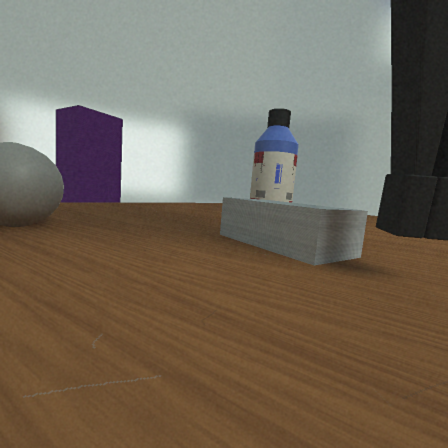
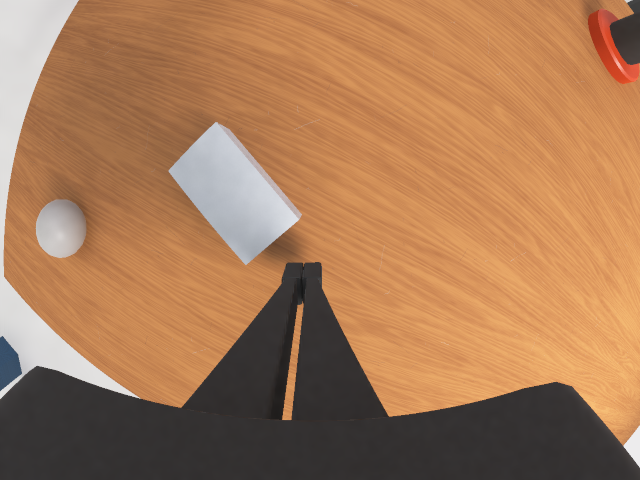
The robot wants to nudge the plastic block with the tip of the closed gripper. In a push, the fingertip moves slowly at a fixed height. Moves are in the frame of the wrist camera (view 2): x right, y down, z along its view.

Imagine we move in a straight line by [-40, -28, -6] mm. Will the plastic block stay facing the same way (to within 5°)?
No

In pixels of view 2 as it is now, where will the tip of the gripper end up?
[237, 227]
